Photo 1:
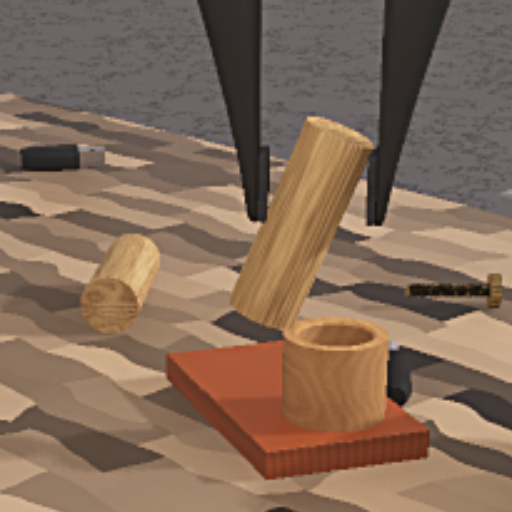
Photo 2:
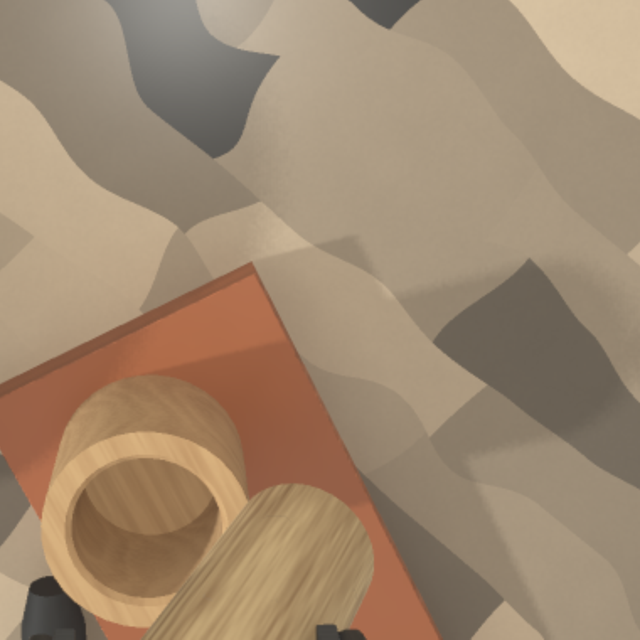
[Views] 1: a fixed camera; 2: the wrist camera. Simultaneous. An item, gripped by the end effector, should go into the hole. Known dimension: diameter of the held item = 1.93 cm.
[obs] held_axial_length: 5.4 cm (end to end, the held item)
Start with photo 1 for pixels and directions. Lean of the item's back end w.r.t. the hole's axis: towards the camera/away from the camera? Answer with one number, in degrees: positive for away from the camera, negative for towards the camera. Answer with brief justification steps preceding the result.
If it were straight, the item would be seen about 72° from end-on
It's seen about 72° from end-on
Its back end leans 72 - 72 = 0°
=> 0
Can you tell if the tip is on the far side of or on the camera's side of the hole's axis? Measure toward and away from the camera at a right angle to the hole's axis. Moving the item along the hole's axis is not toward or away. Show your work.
Photo 1: tip at (261, 312), hole at (336, 333)
Photo 2: tip at (302, 551), hole at (146, 531)
Let g be the gap along the axis, d the offset away from photo 1's camera, and s the offset to the right in photo 1
s ≈ -20.8 mm
In photo 1 it looks 5.2 mm out along the axis: 0.95 g + 0.32 d + 0.01 s = 5.2
In photo 2 it looks 1.3 mm out along the axis: 0.44 g + 0.89 d + 0.12 s = 1.3
Solving: g = 5.1 mm, d = 1.7 mm
=> Far side
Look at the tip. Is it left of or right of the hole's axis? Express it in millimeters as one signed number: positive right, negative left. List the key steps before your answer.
Tip at (261, 312), hole at (336, 333)
Gap along the axis ≈ 5.0 mm
Pushed straight in, it lands at (260, 329)
Its miss has a component of 75.4 px left
Scale that way ≈ 3.63 px/mm
Offset = 75.4 / 3.63 = 20.8 mm
=> -20.8
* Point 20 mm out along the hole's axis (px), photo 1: (338, 263)
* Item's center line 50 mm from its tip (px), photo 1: (334, 147)
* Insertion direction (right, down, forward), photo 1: [0.00, 0.91, 0.41]
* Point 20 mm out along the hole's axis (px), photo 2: (141, 607)
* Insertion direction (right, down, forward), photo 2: [0.01, -0.21, 0.98]
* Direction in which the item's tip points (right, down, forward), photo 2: [0.38, -0.21, 0.90]
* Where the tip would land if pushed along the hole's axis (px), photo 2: (298, 534)
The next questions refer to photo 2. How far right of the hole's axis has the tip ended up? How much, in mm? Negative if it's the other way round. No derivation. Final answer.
+20.8
